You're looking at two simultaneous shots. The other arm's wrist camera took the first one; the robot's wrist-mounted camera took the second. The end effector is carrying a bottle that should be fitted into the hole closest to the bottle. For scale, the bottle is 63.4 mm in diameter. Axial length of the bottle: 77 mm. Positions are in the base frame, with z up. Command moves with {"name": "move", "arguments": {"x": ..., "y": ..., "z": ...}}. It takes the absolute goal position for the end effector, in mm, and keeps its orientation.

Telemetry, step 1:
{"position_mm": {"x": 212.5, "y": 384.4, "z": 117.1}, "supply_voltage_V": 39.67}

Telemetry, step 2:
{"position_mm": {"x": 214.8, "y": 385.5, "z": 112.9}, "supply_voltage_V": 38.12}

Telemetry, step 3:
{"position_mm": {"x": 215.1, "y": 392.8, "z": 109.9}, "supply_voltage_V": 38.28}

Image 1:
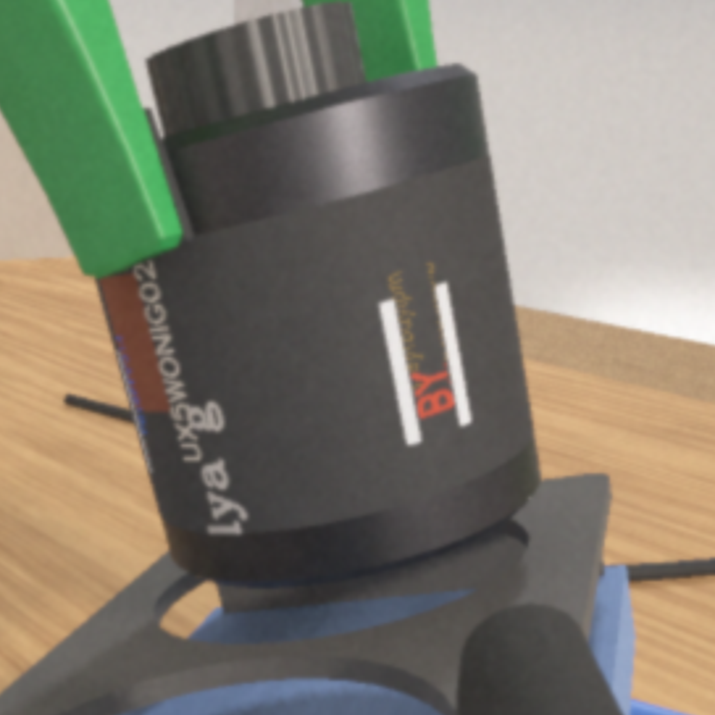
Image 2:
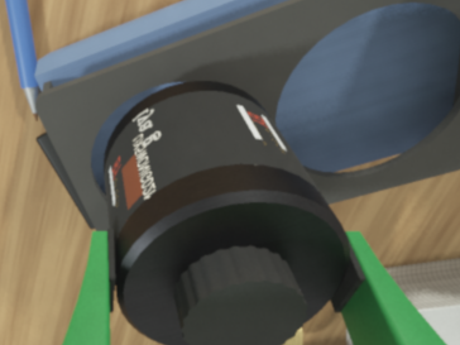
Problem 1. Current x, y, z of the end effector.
{"x": 215.1, "y": 392.8, "z": 109.9}

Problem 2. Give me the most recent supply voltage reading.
38.28 V

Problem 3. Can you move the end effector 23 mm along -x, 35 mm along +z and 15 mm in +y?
{"name": "move", "arguments": {"x": 192.1, "y": 407.8, "z": 144.9}}
